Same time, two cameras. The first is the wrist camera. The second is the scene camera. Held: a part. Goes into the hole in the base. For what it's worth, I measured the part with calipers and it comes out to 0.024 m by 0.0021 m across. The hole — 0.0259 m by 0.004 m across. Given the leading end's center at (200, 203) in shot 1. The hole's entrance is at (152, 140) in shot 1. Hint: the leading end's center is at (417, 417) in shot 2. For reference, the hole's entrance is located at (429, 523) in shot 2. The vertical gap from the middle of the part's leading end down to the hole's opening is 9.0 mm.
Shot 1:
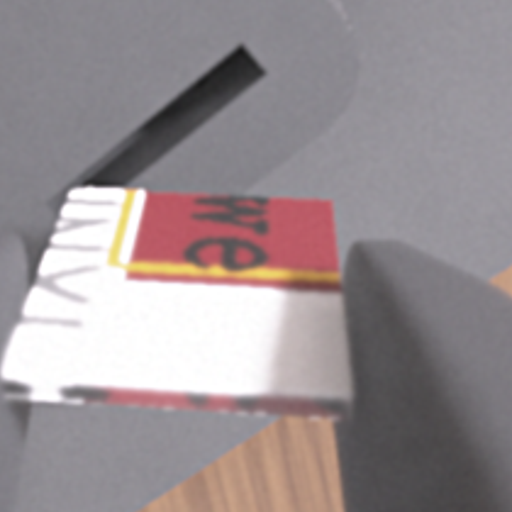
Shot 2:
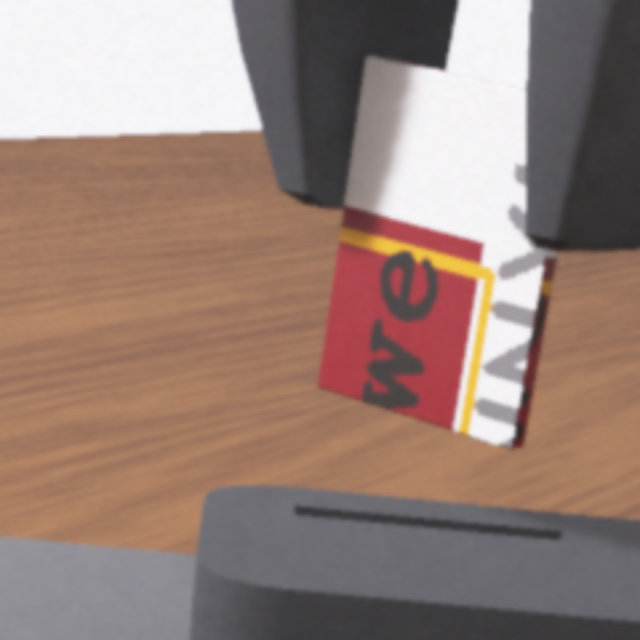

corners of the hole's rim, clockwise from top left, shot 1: (44, 203), (241, 42), (268, 73), (70, 230)
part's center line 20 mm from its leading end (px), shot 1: (185, 310)
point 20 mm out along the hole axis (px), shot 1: (141, 224)
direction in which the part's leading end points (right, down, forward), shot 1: [0.14, -0.46, 0.88]
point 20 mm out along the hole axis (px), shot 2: (453, 313)
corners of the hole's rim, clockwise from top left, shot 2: (294, 505), (561, 531), (565, 540), (294, 514)
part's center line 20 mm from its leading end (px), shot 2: (451, 209)
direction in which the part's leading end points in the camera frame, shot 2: [-0.16, 0.93, 0.32]
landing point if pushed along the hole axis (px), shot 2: (407, 508)
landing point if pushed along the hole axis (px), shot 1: (201, 167)
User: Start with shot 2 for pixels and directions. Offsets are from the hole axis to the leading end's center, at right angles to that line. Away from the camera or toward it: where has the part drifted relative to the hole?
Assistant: Away from it
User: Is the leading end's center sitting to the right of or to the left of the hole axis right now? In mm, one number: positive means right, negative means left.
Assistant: -2
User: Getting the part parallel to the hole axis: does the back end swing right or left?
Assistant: left
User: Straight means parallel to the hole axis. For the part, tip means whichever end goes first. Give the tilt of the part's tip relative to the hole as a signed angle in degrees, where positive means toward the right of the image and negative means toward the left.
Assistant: -2.9°
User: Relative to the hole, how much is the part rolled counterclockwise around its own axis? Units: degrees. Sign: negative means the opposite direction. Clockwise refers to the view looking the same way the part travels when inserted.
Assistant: -41.4
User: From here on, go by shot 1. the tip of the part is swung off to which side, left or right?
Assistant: right
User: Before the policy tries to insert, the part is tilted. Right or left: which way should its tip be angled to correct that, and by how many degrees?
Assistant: Left, 2.7 degrees
